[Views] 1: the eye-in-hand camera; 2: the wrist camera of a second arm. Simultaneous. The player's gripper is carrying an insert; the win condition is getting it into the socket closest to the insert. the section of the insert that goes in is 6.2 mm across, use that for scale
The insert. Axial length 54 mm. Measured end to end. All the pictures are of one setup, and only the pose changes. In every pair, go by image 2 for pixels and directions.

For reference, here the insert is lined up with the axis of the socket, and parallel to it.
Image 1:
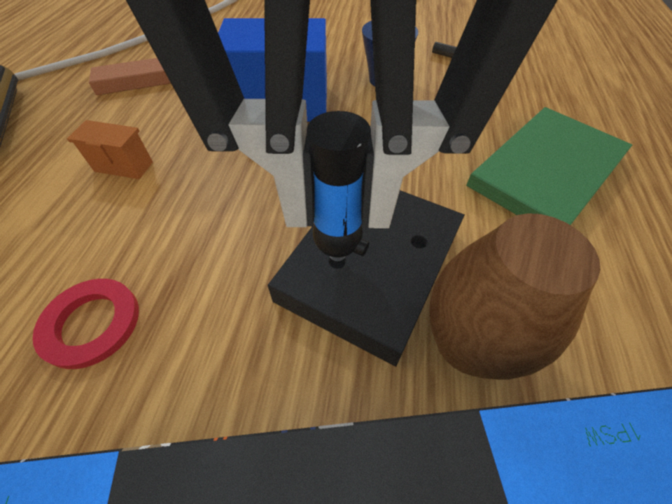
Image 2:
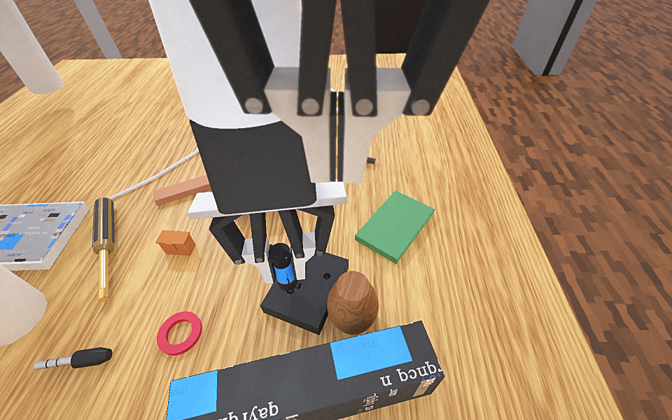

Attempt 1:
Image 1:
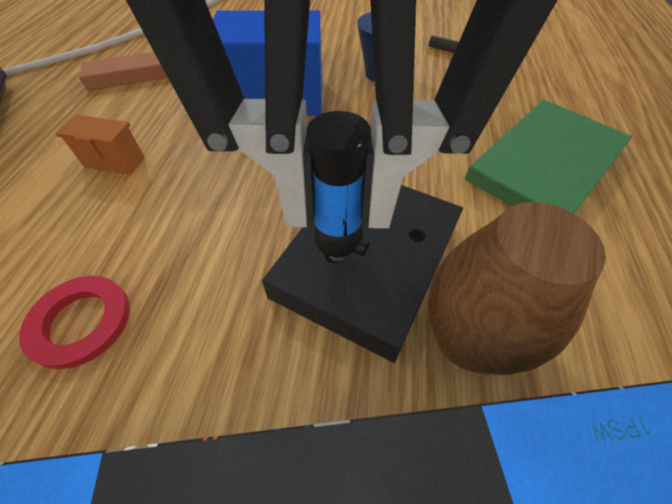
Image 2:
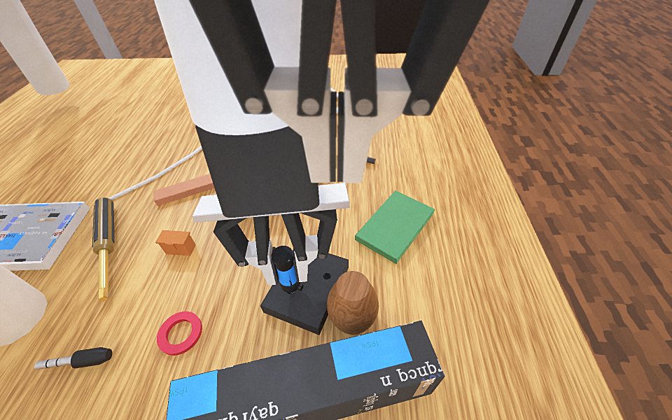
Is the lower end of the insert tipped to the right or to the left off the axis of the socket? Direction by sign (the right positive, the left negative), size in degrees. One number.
0
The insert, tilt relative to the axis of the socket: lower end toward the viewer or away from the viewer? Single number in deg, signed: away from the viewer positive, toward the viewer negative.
0
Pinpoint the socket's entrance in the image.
(290, 290)
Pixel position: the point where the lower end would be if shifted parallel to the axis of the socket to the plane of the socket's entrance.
(292, 290)
